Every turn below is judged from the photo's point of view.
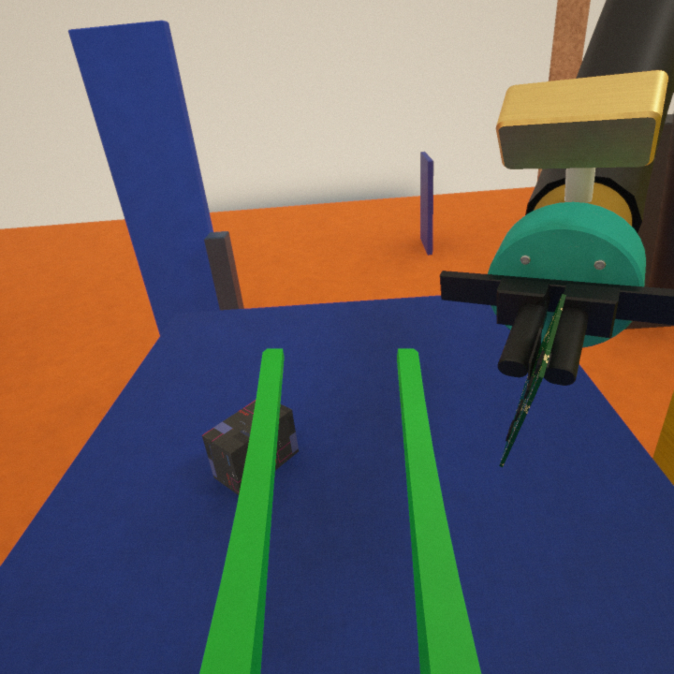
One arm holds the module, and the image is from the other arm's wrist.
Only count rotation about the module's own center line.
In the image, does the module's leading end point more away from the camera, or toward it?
Toward

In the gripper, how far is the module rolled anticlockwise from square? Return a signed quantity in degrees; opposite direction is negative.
-13
